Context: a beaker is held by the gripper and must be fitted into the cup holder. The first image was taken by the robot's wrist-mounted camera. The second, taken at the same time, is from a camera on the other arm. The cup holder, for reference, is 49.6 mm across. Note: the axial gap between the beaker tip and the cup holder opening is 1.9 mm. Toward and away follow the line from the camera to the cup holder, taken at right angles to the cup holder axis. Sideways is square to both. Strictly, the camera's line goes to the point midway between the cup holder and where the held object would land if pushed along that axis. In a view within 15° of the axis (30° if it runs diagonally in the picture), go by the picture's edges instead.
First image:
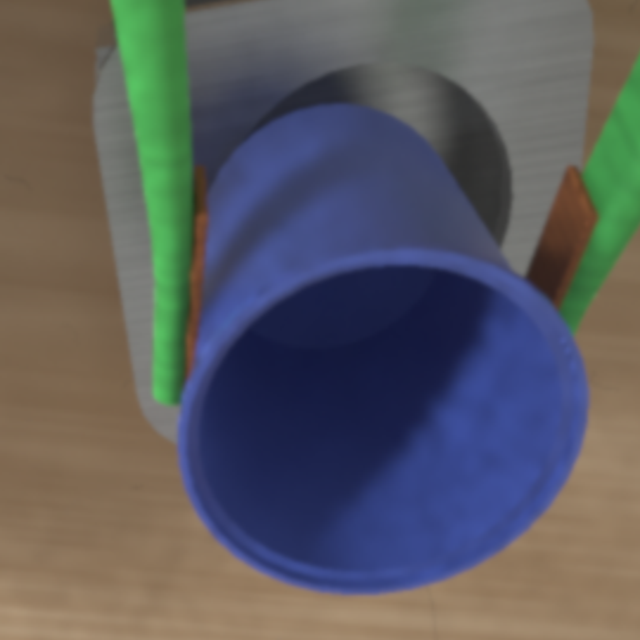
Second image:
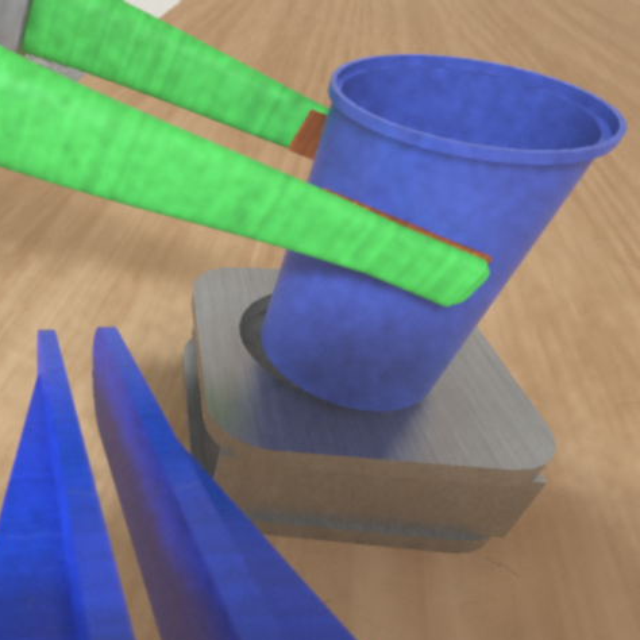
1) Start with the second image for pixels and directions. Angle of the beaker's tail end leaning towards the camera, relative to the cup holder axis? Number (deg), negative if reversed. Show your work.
If it were straight, the beaker would be seen about 55° from end-on
It's seen about 52° from end-on
Its tail end leans 55 - 52 = 3° closer to the camera, so its leading end points farther from the camera
Final answer: 3

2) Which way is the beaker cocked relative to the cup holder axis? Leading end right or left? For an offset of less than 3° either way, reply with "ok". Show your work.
Leading end at (344, 349)
50 mm back along its center line: (430, 172)
If it were straight, that would be at (413, 164)
The difference has a component of 19.2 px right
At about 5.53 px/mm, that's 19.2 / 5.53 = 3.5 mm
Its tail end leans asin(3.5 / 50) = 4° that way, so its leading end points left
Final answer: left

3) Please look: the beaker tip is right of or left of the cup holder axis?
right

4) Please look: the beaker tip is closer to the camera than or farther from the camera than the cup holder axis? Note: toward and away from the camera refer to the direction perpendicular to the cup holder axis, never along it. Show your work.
The second image: leading end at (344, 349), cup holder at (334, 339)
The first image: leading end at (325, 236), cup holder at (362, 222)
Let g be the gap along the axis, d the offset away from the second image's camera, and s the offset to the right in the second image
s ≈ 3.3 mm
In the second image it looks -1.7 mm out along the axis: 0.82 g + 0.57 d - 0.01 s = -1.7
In the first image it looks -6.1 mm across the axis (right is positive): 0.62 d - 0.78 s = -6.1
Solving: g = 1.9 mm, d = -5.7 mm
Final answer: closer
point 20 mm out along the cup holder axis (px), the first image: (387, 263)
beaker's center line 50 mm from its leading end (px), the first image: (362, 380)
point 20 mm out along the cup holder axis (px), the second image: (355, 276)
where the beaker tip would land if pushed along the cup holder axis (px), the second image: (342, 354)
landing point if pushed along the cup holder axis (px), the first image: (323, 233)

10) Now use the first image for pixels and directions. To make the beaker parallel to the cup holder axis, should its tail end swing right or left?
right

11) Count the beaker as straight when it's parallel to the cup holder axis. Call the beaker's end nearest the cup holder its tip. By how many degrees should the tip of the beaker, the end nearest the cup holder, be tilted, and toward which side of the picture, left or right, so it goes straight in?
5° to the left
